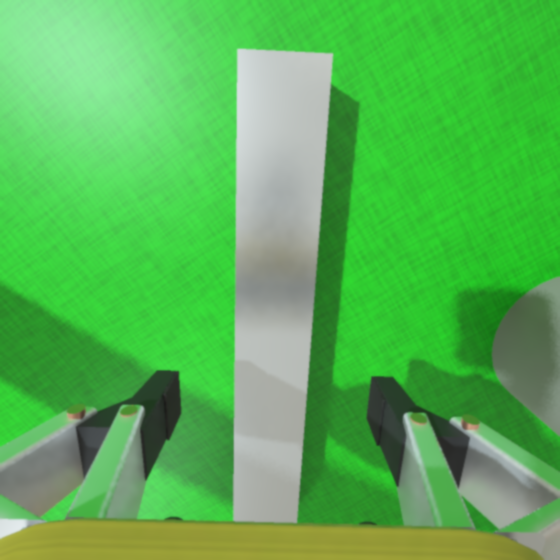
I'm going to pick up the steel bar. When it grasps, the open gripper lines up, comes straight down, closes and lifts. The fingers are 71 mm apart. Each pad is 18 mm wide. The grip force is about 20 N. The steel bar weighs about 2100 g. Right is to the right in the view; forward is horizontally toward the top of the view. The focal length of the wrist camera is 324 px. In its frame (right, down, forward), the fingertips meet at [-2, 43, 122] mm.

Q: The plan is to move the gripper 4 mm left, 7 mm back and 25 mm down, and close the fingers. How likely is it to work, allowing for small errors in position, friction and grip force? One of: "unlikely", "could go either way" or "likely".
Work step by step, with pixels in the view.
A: Open fingertips: [189, 372] and [344, 376]
Their height above the table: 40 mm
Way in: clear.
Between the pads: nothing. They close 11 mm short of it.
Answer: unlikely

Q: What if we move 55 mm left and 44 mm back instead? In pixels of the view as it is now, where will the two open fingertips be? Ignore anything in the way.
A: [57, 484] and [228, 489]

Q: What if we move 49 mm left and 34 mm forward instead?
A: [32, 305] and [235, 311]

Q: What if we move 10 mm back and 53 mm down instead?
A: [211, 349] and [341, 353]

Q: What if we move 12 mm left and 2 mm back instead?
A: [149, 397] and [336, 403]
